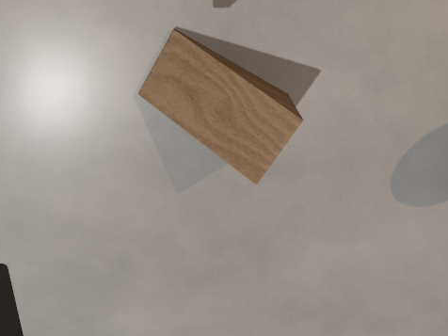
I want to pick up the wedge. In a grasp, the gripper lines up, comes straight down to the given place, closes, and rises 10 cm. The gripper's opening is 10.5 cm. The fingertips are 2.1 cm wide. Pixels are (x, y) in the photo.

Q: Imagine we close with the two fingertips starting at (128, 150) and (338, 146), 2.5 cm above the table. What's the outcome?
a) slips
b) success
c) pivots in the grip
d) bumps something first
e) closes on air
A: a
